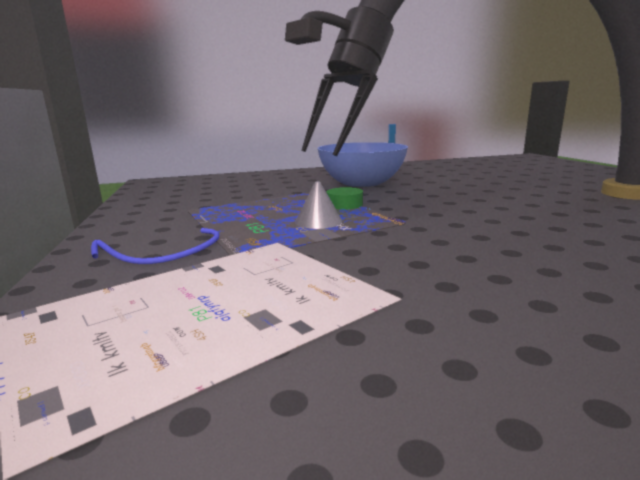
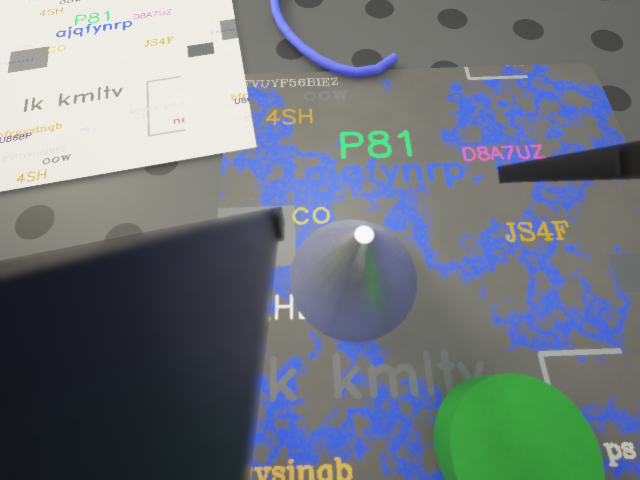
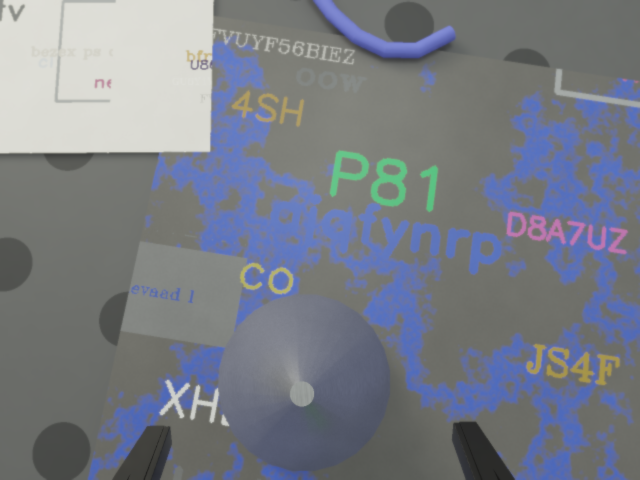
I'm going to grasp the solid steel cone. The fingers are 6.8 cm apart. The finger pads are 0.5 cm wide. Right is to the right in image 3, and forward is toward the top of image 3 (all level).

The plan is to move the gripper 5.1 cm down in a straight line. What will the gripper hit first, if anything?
Nothing
